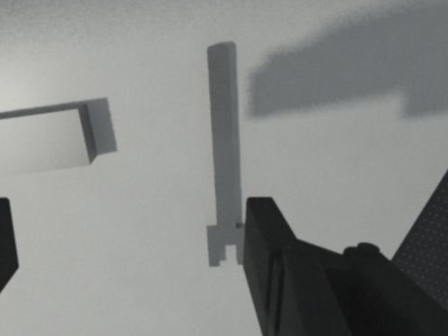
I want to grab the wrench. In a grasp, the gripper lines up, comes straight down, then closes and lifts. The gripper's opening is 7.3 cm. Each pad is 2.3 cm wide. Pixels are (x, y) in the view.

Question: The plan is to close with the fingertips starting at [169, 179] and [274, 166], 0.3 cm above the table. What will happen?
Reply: It's held firmly, and lifts cleanly.
